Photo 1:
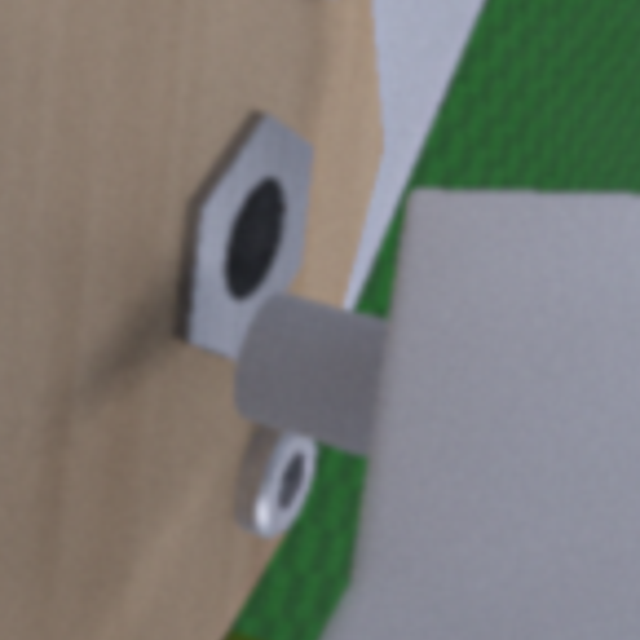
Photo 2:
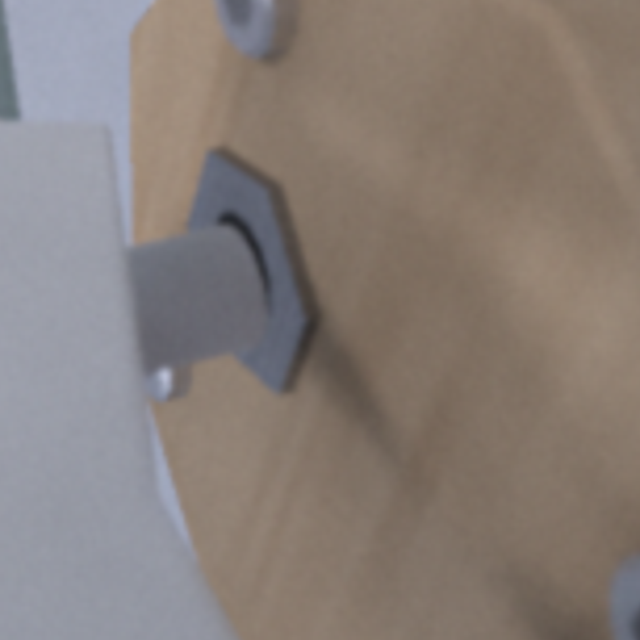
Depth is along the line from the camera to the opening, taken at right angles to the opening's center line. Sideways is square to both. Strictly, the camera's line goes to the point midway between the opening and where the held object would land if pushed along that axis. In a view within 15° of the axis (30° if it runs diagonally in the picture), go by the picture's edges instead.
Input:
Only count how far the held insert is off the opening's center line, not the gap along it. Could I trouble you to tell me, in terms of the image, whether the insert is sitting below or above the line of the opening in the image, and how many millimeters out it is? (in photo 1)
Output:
Below, 6 mm
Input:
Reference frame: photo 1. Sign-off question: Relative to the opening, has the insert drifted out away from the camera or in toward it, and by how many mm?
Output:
In toward the camera, 1 mm
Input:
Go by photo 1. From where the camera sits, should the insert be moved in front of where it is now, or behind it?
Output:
behind
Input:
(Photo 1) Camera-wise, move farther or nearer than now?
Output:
Farther
